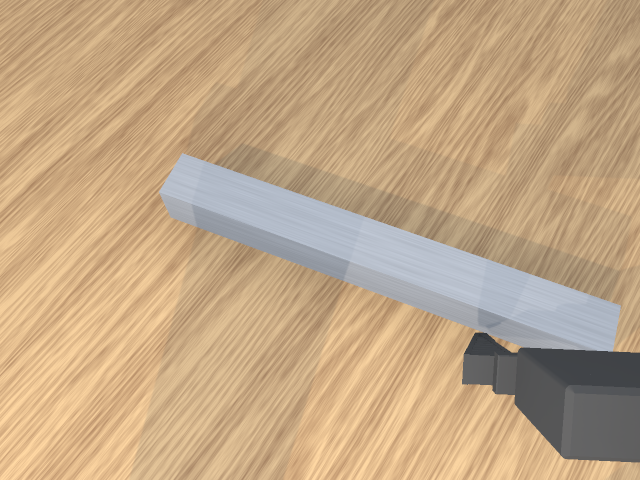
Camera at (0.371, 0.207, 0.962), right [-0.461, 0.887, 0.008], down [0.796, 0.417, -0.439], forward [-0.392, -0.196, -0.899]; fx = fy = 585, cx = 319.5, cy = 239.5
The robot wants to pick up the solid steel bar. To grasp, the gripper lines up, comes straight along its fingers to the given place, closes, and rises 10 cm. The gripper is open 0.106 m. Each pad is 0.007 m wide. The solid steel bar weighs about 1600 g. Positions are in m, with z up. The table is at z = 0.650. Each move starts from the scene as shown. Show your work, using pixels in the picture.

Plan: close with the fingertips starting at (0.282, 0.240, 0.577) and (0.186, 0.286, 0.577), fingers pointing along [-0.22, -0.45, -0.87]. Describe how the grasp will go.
Open fingertips: (425, 414) and (541, 319)
Their height above the table: -0.073 m
Way in: a finger hits the table at (507, 467).
Answer: A finger hits the table on the way in.

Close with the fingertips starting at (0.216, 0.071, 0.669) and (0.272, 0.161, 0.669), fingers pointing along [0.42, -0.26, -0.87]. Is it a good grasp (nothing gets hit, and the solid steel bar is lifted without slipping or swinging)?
Open fingertips: (233, 153) and (323, 297)
Their height above the table: 0.019 m
Way in: clear.
The fingers overlap it by 0.014 m from their tips.
They meet a corner or a slope.
That's too steep for friction to hold.
Answer: No
